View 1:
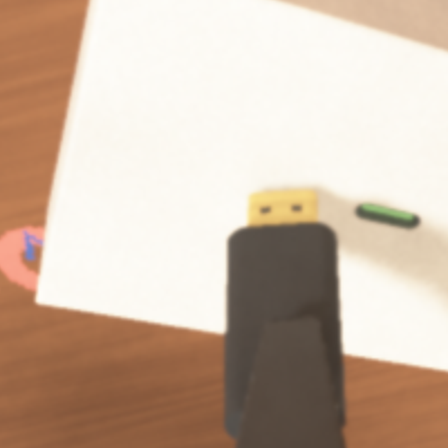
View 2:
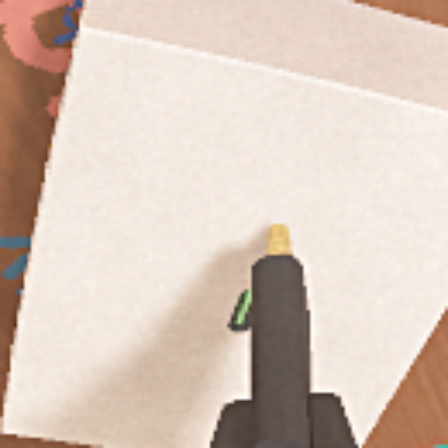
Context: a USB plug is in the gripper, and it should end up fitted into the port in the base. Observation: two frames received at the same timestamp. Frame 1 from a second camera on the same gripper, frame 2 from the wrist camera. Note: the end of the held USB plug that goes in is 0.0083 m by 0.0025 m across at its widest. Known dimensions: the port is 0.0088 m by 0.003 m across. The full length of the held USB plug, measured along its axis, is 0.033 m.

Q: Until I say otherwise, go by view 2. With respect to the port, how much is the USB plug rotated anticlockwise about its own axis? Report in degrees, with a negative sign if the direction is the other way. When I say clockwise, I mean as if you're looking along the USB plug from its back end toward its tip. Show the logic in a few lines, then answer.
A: Across its tip, its midline runs from (270, 247) to (291, 246)
Matched to the port, that would run from (271, 244) to (291, 249)
So it's rolled about 23° anticlockwise
Answer: +23

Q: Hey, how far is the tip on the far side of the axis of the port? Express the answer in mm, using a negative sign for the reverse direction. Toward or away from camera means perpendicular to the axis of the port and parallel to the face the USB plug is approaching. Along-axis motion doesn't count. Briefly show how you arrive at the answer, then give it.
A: View 2: tip at (281, 247), port at (245, 311)
View 1: tip at (282, 196), port at (388, 216)
Let g be the gap along the axis, d the offset away from view 2's camera, and s the offset to the right in view 2
s ≈ 4.5 mm
In view 2 it looks -7.7 mm out along the axis: 0.75 g + 0.66 d - 0.01 s = -7.7
In view 1 it looks -12.3 mm across the axis (right is positive): 0.99 d + 0.14 s = -12.3
Solving: g = 1.3 mm, d = -13.1 mm
Answer: -13.1

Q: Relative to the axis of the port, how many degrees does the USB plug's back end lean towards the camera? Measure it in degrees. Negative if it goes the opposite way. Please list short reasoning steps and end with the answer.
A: Tip at (281, 247)
20 mm back along its center line: (281, 377)
If it were straight, that would be at (284, 379)
The difference has a component of 1.6 px nearer to the camera
At about 5.66 px/mm, that's 1.6 / 5.66 = 0.3 mm
Its back end leans asin(0.3 / 20) = 1° that way, so its tip points further from the camera
Answer: +1

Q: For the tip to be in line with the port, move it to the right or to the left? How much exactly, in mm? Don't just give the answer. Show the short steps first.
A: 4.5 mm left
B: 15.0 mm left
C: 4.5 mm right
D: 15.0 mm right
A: Tip at (281, 247), port at (245, 311)
Gap along the axis ≈ 1.3 mm
Pushed straight in, it lands at (281, 239)
Its miss has a component of 36.0 px to the right
Scale that way ≈ 8.0 px/mm
Offset = 36.0 / 8.0 = 4.5 mm
Answer: A
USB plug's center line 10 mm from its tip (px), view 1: (283, 259)
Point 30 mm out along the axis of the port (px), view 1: (409, 411)
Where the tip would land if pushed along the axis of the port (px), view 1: (282, 188)

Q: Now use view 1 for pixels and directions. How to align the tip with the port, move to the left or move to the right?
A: Right

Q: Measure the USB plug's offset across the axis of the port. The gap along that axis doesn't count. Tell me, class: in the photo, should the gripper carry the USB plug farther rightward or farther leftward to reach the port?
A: It should carry it farther rightward.

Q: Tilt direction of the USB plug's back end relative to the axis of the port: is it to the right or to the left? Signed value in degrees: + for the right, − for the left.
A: -1

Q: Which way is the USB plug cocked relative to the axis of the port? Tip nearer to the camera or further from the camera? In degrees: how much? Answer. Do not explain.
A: 1° nearer
